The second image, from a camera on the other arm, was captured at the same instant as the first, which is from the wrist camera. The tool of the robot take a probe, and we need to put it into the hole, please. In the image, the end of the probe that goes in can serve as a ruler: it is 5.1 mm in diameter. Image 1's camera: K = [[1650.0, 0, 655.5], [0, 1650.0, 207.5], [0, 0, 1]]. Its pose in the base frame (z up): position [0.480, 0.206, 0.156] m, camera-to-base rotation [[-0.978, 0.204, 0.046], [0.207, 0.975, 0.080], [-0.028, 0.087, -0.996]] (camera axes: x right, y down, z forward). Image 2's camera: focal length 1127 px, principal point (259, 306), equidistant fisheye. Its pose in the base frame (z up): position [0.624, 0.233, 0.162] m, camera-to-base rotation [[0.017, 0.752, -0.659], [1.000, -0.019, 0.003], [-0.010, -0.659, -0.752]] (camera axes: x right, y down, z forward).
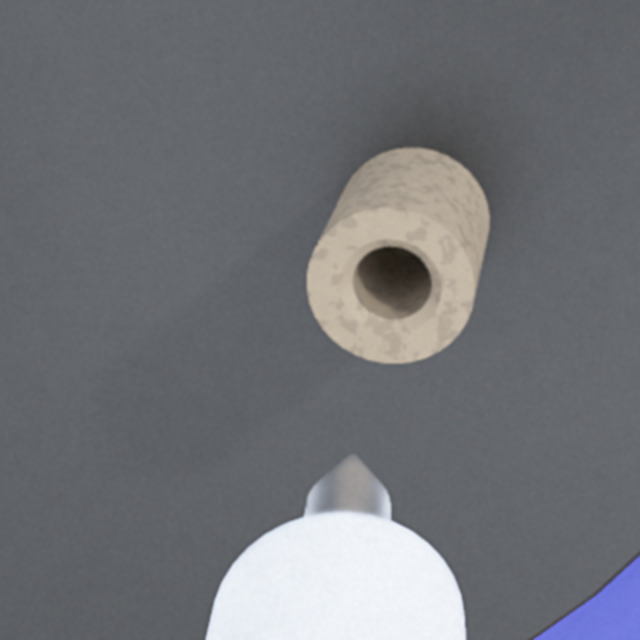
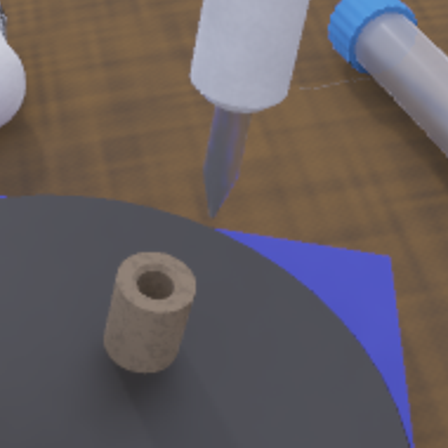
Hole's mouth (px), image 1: (390, 286)
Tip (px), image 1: (352, 459)
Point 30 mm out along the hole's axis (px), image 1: (324, 477)
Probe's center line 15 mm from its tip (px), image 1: (344, 562)
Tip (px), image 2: (211, 216)
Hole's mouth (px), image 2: (156, 281)
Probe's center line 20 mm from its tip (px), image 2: (235, 97)
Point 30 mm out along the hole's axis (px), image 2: (194, 136)
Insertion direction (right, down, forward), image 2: [-0.23, 0.64, 0.73]
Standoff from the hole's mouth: 17.3 mm
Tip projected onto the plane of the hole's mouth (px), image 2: (189, 294)
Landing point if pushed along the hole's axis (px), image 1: (386, 353)

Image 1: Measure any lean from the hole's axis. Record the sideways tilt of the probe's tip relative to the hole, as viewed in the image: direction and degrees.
Left, 5°

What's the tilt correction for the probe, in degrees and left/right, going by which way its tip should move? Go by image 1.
5° right

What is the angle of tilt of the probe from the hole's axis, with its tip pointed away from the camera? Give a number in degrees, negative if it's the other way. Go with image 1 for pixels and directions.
6

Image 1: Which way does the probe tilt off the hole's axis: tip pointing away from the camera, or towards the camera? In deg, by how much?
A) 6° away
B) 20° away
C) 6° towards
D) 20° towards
A

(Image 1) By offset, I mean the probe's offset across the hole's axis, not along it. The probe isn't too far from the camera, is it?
Yes, it is.

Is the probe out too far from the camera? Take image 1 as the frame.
Yes
